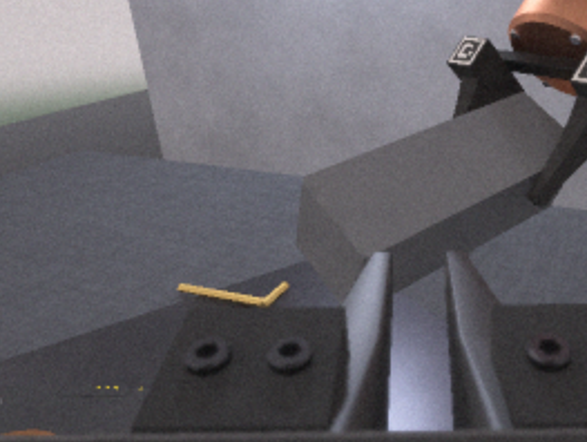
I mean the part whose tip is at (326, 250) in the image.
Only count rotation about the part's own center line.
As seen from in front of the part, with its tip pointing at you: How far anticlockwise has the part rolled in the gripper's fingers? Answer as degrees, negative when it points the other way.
-30

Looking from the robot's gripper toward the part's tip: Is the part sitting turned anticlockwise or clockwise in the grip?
Anticlockwise
